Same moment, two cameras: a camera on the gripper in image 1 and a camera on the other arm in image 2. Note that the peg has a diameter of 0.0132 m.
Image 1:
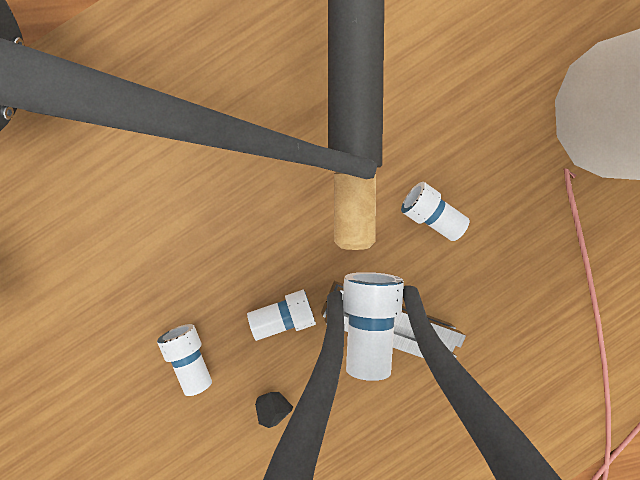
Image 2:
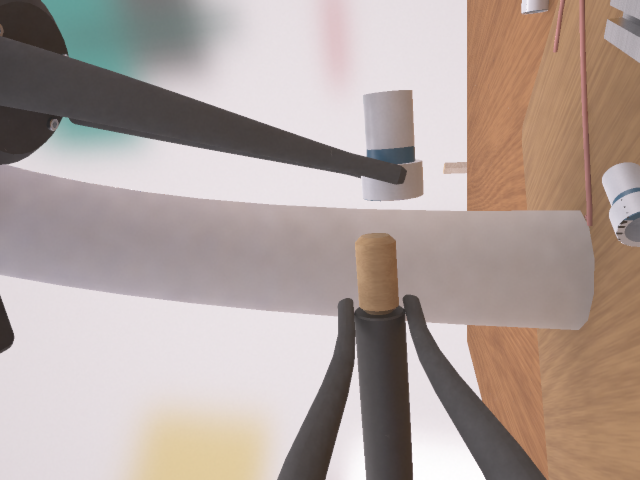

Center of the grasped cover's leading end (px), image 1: (373, 278)
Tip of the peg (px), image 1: (354, 247)
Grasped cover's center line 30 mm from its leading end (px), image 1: (368, 362)
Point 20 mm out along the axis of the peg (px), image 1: (354, 308)
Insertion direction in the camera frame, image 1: [0.00, -0.99, -0.13]
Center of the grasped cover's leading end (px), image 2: (392, 196)
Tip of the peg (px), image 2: (374, 235)
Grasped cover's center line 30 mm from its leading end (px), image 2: (387, 102)
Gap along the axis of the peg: 11.6 mm
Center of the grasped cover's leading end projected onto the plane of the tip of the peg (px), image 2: (394, 230)
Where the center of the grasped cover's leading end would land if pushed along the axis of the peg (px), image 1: (374, 244)
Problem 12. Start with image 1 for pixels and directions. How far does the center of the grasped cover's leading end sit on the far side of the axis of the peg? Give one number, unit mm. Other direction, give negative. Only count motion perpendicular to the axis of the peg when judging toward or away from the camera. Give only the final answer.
7.5
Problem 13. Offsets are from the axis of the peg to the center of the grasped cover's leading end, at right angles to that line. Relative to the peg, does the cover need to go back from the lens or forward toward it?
Forward toward the lens, 7.5 mm.
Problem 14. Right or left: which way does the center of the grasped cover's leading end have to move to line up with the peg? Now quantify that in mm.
Left, 6.4 mm
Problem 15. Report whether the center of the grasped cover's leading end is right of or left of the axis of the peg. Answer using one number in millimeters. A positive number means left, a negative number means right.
-6.4
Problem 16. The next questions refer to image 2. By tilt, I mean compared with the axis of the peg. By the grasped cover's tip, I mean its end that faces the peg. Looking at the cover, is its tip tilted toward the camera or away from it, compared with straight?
away
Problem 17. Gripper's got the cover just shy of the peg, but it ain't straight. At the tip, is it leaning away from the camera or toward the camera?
Away
